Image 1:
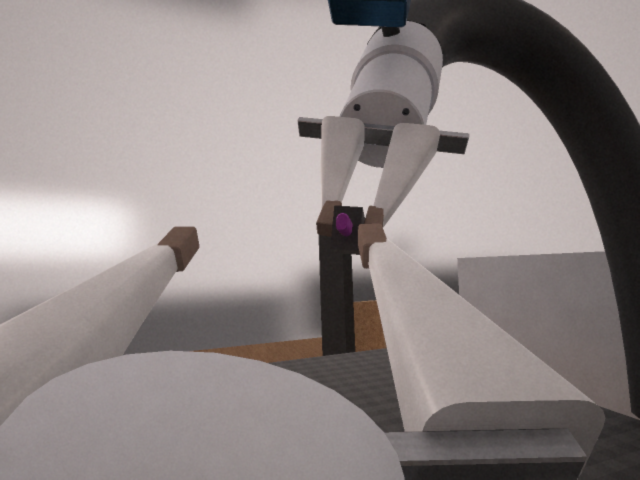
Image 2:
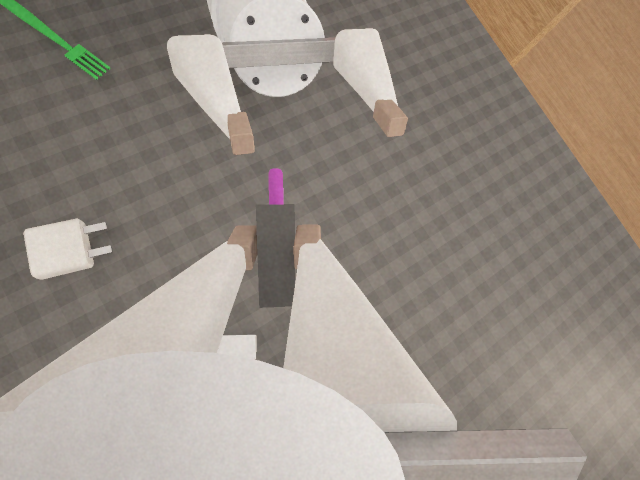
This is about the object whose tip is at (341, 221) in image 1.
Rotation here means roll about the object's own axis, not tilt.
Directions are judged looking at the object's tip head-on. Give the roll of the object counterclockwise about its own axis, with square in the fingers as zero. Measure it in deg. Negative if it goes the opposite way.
5
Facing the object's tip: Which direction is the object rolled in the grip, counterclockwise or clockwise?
counterclockwise
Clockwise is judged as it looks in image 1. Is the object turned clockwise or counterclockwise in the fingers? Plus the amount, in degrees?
5° counterclockwise
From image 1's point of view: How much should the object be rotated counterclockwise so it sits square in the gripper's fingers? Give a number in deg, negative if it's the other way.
-5
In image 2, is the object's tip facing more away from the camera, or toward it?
away
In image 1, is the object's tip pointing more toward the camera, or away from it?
toward
